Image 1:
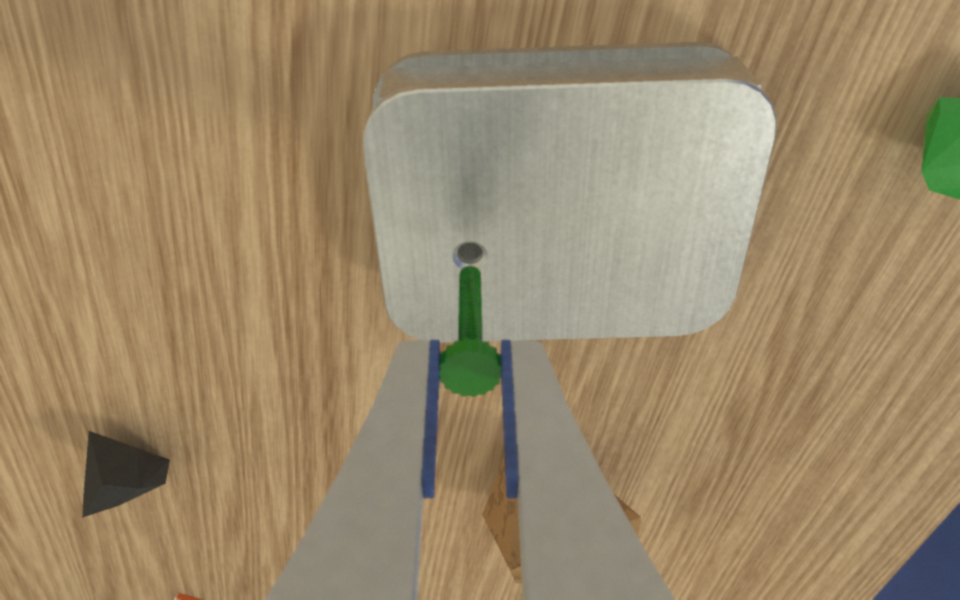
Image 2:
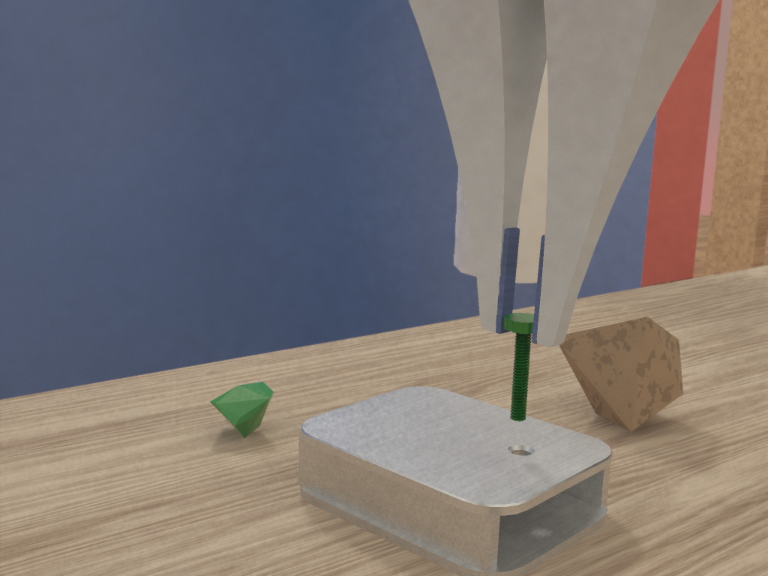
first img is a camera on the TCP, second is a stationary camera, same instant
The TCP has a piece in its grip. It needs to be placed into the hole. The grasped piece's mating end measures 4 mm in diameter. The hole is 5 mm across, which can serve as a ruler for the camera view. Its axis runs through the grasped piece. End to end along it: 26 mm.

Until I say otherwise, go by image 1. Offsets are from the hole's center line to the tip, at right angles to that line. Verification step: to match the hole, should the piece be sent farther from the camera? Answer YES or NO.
YES

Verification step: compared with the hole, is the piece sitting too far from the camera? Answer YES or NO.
NO

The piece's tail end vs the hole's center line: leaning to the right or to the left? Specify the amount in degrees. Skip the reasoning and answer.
0°
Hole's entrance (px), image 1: (470, 256)
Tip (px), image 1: (470, 273)
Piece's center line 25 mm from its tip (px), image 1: (470, 371)
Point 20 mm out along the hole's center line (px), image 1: (470, 323)
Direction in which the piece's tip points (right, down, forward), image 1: [0.00, -0.62, 0.78]
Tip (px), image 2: (517, 418)
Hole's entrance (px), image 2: (521, 450)
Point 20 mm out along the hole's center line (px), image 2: (526, 373)
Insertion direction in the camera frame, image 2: [-0.03, 0.97, 0.22]
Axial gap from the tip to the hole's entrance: 9 mm
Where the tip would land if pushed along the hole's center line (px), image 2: (515, 452)
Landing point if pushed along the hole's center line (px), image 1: (470, 246)
